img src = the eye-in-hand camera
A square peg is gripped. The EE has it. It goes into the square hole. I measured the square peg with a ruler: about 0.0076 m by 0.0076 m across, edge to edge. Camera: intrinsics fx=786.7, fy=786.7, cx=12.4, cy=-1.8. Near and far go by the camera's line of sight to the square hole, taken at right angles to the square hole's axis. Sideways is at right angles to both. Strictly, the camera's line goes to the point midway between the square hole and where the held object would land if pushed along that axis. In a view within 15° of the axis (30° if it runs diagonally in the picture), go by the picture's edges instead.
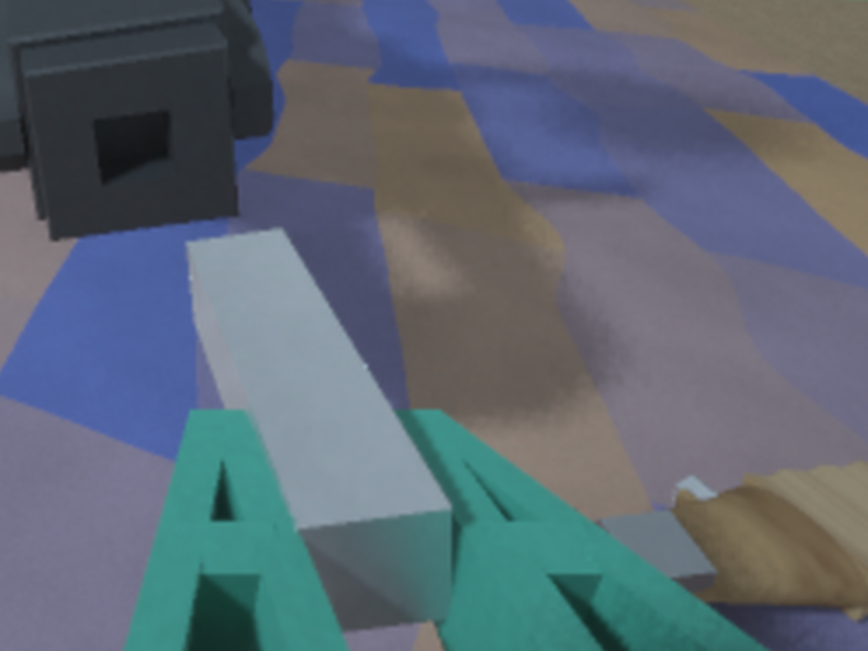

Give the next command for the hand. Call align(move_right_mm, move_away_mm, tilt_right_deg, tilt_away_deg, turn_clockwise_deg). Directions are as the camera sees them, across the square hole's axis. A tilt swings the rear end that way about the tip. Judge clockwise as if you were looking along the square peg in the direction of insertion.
align(-5.0, 1.8, -2, 2, 0)
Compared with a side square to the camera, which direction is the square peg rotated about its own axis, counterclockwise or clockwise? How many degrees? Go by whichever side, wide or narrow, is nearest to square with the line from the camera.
Clockwise, 17°
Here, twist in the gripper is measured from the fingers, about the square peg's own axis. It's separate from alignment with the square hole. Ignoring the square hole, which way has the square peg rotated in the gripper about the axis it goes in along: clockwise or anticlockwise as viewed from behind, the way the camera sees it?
anticlockwise
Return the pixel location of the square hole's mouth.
[135, 148]
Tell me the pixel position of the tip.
[237, 275]
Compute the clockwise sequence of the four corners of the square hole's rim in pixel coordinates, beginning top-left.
[92, 120], [169, 109], [176, 176], [101, 186]
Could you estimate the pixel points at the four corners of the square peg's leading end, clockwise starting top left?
[186, 242], [281, 228], [286, 308], [194, 321]
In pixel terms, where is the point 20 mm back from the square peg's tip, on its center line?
[341, 500]
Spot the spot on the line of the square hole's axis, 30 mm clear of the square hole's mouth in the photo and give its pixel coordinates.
[195, 351]
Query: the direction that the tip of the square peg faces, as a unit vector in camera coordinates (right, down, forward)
[-0.02, -0.29, 0.96]
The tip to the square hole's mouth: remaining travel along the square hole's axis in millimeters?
25.6 mm
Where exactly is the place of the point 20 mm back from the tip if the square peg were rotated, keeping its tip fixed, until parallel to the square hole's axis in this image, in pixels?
[335, 513]
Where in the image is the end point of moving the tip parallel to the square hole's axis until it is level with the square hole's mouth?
[173, 121]
